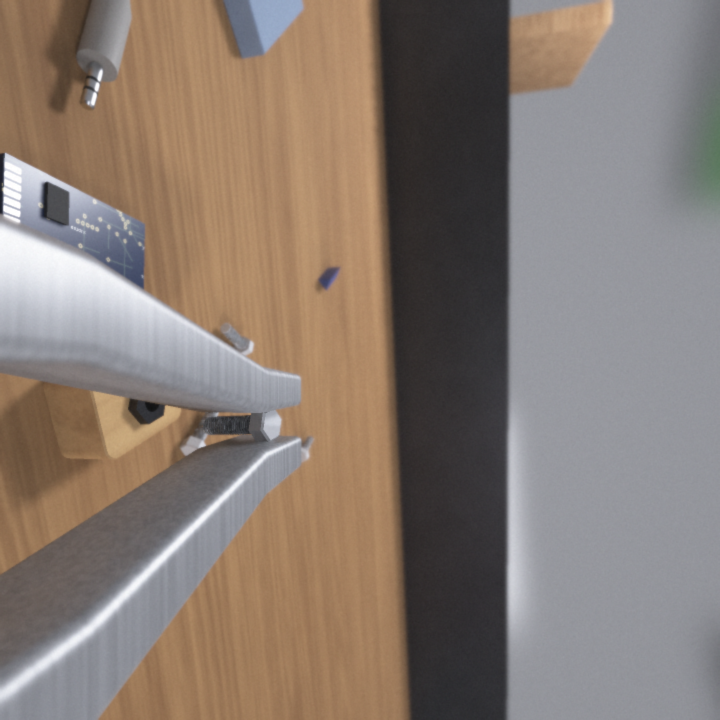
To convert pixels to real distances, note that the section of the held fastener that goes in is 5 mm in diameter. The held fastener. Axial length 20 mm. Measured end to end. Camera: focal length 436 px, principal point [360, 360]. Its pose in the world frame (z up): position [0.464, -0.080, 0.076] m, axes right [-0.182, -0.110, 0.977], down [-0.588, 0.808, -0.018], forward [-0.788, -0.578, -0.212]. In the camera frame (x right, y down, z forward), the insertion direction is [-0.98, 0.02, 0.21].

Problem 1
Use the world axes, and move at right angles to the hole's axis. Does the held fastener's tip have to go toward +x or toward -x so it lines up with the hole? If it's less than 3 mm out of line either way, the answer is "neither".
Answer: neither
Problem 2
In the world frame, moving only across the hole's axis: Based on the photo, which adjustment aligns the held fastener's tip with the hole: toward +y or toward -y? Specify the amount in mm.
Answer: 7.0 mm -y
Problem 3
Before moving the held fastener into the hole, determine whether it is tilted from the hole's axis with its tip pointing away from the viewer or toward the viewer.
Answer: Away
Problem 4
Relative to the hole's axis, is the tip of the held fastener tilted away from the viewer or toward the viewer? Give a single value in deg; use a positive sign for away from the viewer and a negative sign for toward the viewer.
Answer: 12
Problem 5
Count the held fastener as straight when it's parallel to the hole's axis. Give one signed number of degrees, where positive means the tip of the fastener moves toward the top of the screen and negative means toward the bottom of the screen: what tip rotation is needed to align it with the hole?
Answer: 2
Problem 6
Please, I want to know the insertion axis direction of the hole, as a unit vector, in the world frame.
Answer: [0.00, 0.00, -1.00]
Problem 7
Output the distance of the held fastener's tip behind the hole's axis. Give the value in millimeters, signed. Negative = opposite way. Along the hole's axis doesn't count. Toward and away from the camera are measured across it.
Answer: -2.5
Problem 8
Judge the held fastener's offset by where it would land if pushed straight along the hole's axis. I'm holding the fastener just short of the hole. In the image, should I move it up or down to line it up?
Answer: up
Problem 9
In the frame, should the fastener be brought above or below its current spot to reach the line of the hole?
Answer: Above
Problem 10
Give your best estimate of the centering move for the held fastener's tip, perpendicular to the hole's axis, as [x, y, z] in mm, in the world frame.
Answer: [1.0, -7.0, 0.0]
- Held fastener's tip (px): [208, 425]
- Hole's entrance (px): [152, 400]
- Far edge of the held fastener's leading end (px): [215, 425]
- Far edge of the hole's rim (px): [159, 401]
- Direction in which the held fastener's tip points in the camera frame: [-0.91, 0.08, 0.40]
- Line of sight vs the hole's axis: 52°
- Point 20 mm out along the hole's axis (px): [216, 401]
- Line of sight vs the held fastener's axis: 47°
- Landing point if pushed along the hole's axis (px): [144, 424]
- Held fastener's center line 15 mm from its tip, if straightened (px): [261, 426]
